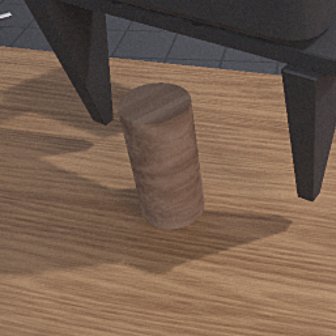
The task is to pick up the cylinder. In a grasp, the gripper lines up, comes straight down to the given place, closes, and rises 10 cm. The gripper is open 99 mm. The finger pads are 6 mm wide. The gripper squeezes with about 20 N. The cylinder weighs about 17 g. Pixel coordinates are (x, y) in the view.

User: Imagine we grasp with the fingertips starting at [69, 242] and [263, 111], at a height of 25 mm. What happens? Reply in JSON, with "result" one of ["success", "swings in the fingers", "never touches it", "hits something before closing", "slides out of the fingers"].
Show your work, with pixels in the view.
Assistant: Way in: clear.
The fingers overlap it by 28 mm from their tips.
Width at the pads: 25 mm
Once gripped, the pads press on it head-on.
Weight: about 17 g
Center of mass: [164, 158], 8 mm horizontally from the middle of where it's gripped
The pads can hold that.
Answer: {"result": "success"}
